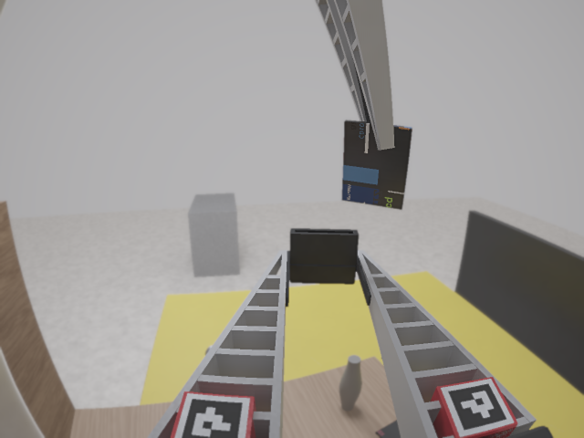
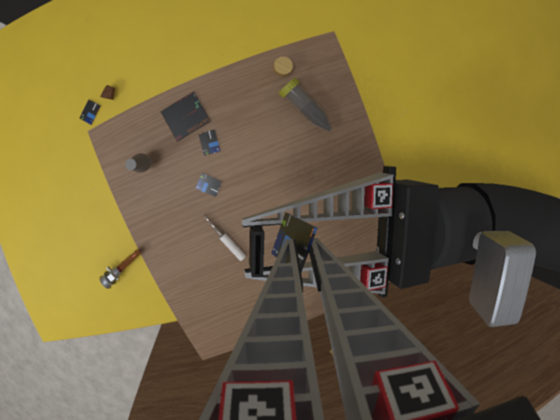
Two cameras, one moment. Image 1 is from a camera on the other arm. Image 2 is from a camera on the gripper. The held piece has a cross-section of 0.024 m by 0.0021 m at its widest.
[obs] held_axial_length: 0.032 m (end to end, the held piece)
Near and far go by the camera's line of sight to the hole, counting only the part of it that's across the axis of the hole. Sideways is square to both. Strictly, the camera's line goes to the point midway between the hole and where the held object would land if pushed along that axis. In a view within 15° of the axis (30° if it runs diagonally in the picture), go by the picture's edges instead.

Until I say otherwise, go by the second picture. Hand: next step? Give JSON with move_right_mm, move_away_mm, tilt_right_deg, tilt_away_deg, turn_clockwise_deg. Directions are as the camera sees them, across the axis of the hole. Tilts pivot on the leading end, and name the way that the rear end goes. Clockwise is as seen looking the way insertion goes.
{"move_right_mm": -16.3, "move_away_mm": 12.2, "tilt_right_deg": -13, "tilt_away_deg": -7, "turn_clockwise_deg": -18}
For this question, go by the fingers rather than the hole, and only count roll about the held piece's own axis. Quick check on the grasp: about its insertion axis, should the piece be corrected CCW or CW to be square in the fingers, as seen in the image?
CCW
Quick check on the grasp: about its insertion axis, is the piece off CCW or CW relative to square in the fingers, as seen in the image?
CW
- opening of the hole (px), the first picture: (324, 231)
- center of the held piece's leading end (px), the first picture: (371, 204)
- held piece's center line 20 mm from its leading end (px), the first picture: (376, 155)
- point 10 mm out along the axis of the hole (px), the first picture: (325, 208)
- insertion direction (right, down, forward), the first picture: [-0.01, 0.95, 0.30]
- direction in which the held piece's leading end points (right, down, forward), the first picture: [0.03, 0.85, 0.52]
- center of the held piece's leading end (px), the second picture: (279, 233)
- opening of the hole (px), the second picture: (258, 255)
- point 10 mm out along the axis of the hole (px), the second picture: (259, 260)
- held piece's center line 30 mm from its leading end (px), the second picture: (305, 250)
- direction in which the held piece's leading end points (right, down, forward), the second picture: [-0.40, -0.20, 0.89]
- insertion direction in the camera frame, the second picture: [-0.17, -0.19, 0.97]
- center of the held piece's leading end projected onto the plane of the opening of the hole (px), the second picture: (275, 226)
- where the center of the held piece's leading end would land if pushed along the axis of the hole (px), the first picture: (369, 240)
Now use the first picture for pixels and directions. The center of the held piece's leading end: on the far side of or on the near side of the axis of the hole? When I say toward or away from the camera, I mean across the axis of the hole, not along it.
near side
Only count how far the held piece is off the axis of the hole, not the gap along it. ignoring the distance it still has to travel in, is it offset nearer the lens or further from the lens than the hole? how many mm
nearer the lens, 8 mm
